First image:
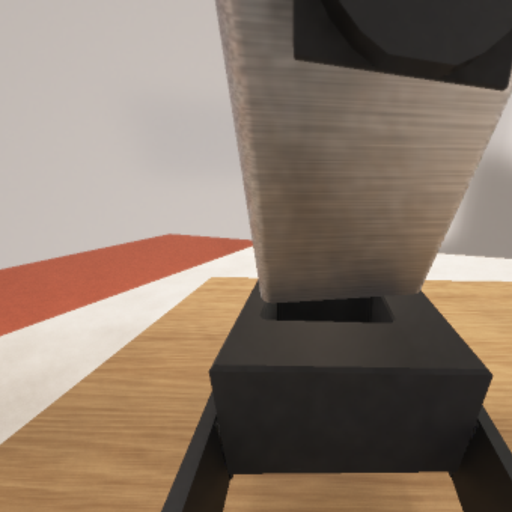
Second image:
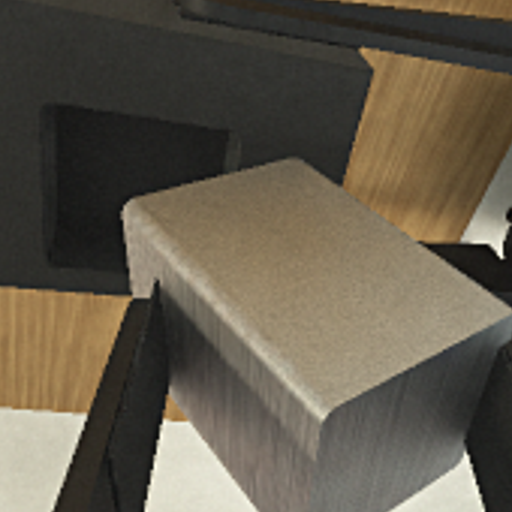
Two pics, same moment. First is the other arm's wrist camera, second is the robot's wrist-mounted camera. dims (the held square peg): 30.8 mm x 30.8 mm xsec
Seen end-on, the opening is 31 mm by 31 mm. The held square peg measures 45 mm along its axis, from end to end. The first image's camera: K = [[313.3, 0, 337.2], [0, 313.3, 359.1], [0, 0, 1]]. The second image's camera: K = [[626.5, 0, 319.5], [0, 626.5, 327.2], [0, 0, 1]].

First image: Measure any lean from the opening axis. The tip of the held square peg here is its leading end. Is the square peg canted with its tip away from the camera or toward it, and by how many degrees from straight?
Tip away from the camera, 27°

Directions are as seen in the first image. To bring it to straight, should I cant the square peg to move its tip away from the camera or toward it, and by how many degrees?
Tip toward the camera, 27°

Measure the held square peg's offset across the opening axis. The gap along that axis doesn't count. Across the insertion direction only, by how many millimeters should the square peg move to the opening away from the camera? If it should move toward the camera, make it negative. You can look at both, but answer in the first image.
+13 mm

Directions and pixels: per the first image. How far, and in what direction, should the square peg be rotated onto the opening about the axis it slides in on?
9 degrees clockwise

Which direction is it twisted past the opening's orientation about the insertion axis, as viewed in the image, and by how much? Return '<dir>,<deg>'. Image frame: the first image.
counterclockwise,9

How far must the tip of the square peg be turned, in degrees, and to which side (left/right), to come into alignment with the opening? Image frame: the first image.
3 degrees, right

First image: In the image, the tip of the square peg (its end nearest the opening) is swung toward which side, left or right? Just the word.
left

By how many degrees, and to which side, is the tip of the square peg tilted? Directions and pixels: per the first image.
3° to the left

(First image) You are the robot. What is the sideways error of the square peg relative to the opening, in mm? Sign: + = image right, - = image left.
+1 mm

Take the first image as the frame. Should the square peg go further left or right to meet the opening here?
left

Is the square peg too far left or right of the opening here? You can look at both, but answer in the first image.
right
